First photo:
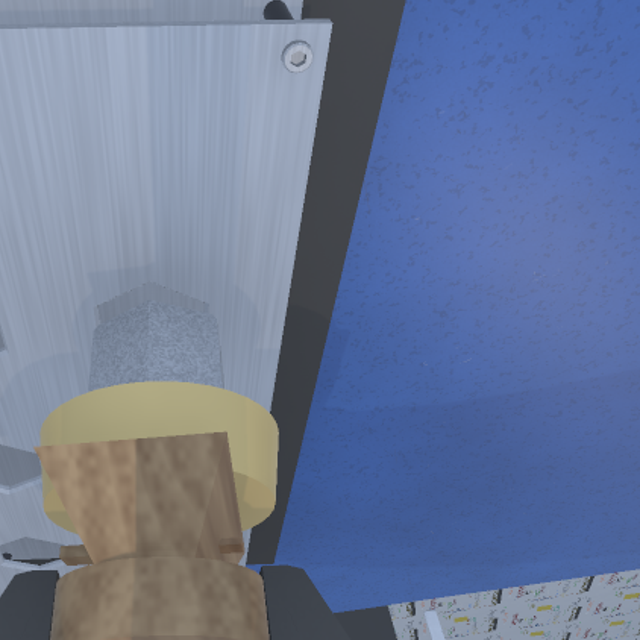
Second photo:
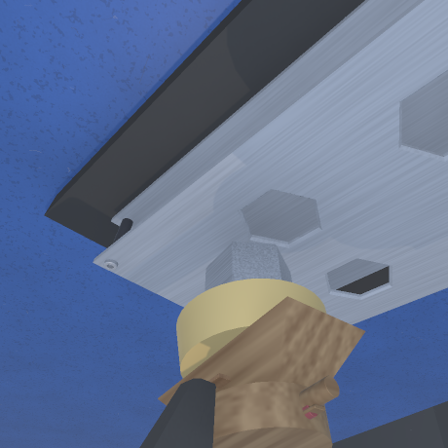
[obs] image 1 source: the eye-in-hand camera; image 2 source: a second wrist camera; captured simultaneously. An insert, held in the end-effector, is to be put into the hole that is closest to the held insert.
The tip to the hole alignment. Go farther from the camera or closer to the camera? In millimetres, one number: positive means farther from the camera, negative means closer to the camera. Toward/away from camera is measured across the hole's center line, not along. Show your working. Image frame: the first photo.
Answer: The first photo: tip at (160, 338), hole at (152, 328)
The second photo: tip at (248, 267), hole at (280, 220)
Let g be the gap along the axis, d the offset away from the first photo's camera, and s the offset to the right in the first photo
s ≈ 1.8 mm
In the first photo it looks 2.3 mm out along the axis: 0.74 g + 0.67 d - 0.01 s = 2.3
In the second photo it looks 16.1 mm out along the axis: 0.73 g - 0.43 d - 0.53 s = 16.1
Solving: g = 15.4 mm, d = -13.5 mm
So: 13.5
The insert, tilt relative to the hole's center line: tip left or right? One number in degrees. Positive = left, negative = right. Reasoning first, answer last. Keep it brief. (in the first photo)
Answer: Tip at (160, 338)
50 mm back along its center line: (160, 602)
If it were straight, that would be at (162, 589)
The difference has a component of 2.3 px left
At about 6.43 px/mm, that's 2.3 / 6.43 = 0.4 mm
Its tail end leans asin(0.4 / 50) = 0° that way
So: 0
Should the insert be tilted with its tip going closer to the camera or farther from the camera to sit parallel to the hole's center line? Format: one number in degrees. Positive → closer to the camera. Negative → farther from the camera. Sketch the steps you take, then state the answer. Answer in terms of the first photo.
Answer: If it were straight, the insert would be seen about 49° from end-on
It's seen about 56° from end-on
Its tail end leans 56 - 49 = 7° farther from the camera, so its tip points closer to the camera
So: -7
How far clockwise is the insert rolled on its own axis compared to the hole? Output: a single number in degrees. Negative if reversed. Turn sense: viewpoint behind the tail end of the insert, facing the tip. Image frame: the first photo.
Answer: -7
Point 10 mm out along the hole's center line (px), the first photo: (152, 359)
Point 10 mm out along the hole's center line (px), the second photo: (281, 242)
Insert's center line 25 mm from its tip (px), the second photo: (252, 331)
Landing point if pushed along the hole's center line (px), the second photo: (250, 233)
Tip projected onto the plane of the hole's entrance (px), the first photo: (159, 289)
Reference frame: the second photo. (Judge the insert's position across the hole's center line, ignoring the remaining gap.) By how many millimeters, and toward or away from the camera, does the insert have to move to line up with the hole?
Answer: 7.7 mm toward the camera.
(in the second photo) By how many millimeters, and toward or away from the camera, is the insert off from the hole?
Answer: 7.7 mm away from the camera.
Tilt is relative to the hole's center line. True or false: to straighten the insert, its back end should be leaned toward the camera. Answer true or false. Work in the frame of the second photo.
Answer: false
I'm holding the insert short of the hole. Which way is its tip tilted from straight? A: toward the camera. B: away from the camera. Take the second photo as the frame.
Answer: B
